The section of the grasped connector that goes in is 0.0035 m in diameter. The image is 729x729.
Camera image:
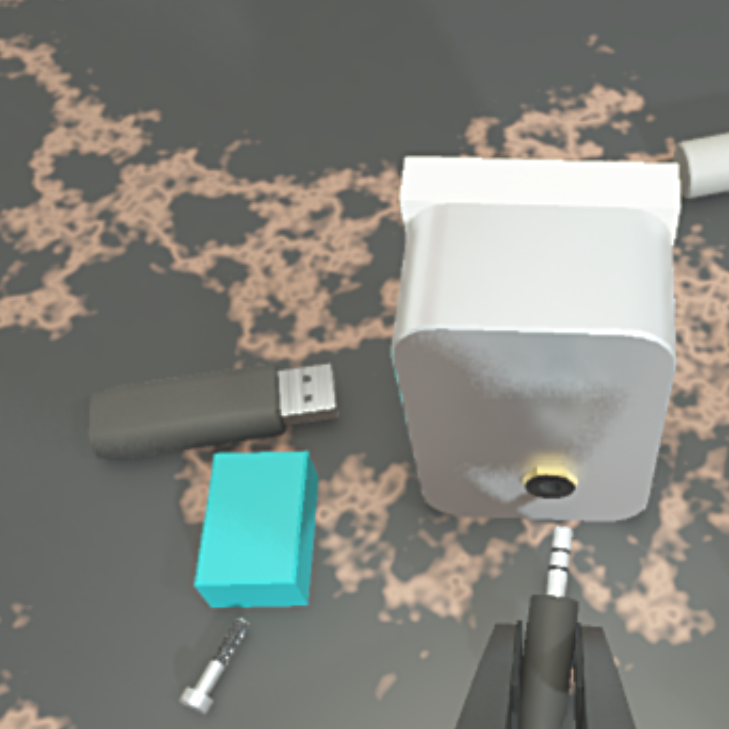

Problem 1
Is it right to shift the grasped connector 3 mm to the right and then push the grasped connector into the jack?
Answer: Not yet. That move goes the wrong way. Swing the grasped connector's rear end 5° to the right and 10° toward the viewer, pivoting on its tip. Shift the grasped connector 3 mm to the left. Then guide it straight in.
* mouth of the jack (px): (550, 487)
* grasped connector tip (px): (563, 528)
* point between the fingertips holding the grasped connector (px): (548, 646)
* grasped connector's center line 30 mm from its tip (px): (544, 687)
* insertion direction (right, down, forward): [0.04, -0.88, 0.48]
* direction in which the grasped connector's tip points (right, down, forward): [0.13, -0.94, 0.32]
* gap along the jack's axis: 9 mm
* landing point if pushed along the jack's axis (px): (564, 488)
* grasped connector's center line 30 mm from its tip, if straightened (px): (559, 682)
